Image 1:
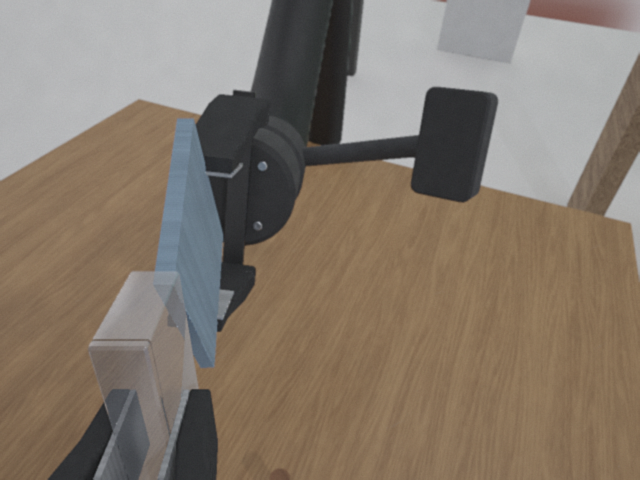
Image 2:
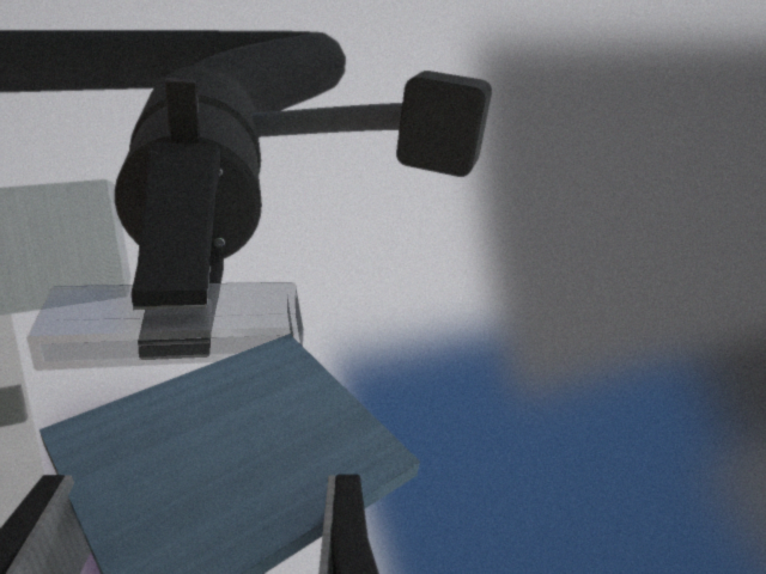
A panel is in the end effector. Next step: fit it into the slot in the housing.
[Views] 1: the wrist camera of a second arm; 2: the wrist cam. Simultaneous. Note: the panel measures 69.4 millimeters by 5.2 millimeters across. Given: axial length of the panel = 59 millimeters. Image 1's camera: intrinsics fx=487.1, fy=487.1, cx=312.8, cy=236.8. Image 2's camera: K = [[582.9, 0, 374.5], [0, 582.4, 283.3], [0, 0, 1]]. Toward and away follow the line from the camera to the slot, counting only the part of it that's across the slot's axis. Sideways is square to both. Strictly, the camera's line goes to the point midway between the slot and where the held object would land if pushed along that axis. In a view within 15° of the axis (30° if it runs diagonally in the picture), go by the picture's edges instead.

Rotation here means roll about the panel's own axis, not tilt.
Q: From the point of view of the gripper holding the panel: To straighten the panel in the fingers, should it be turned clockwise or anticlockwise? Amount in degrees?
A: 9 deg anticlockwise
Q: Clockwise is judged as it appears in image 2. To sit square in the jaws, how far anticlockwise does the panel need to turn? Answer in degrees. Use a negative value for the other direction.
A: 9
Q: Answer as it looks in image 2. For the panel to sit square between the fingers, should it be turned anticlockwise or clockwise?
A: anticlockwise
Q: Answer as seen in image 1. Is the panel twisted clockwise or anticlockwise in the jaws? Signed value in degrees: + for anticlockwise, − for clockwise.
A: 9
